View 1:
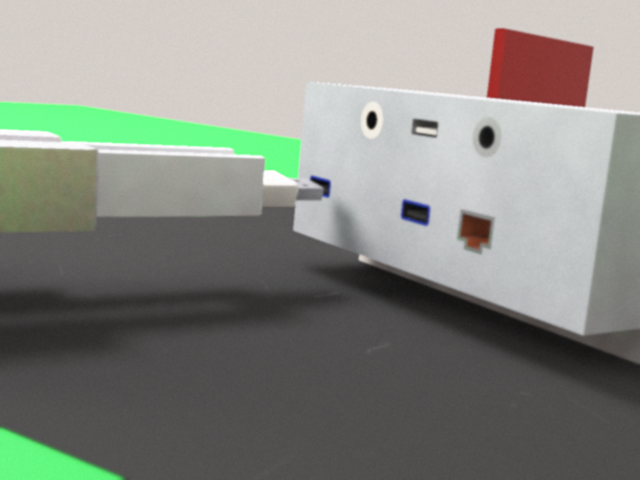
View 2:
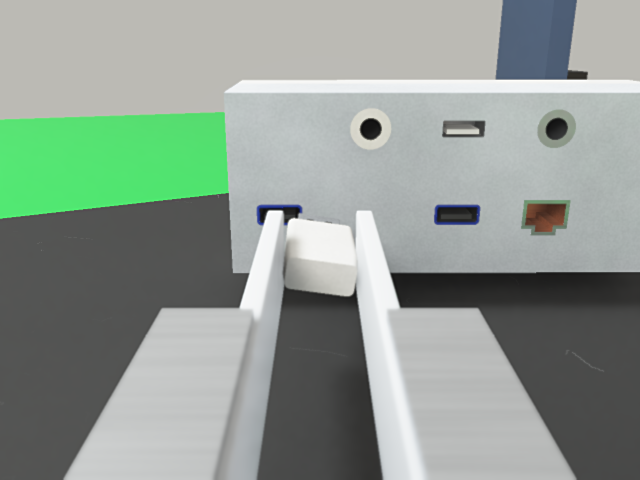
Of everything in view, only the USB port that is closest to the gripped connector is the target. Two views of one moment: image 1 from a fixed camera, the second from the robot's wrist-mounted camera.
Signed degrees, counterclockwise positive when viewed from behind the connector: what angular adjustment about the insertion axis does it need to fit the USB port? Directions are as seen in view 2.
+8.6

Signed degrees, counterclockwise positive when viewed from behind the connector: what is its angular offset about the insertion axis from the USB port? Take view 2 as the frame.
-8.6

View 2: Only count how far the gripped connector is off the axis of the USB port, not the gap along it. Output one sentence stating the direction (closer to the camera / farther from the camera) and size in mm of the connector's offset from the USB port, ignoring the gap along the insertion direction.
The connector is 1.9 mm closer to the camera.

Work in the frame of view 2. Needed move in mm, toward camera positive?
-1.9 mm

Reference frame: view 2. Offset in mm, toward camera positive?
1.9 mm

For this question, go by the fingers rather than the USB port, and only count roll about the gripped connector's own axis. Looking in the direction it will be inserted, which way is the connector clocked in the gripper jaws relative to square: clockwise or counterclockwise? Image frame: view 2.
Clockwise

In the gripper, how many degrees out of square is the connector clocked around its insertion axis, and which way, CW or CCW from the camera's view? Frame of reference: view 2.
8.6° CW

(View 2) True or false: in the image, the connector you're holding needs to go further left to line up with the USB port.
True
